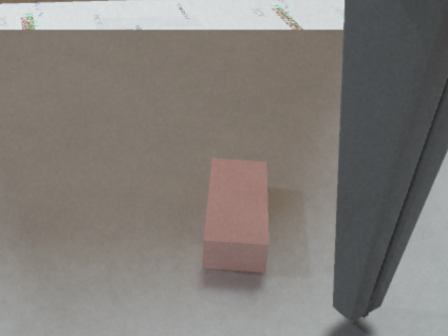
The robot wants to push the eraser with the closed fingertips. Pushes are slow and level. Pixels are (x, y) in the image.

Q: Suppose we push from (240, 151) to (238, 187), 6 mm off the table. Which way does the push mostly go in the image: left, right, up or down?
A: down

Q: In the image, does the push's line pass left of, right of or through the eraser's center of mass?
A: Through it

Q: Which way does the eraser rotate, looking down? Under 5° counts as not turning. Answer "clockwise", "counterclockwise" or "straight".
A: straight
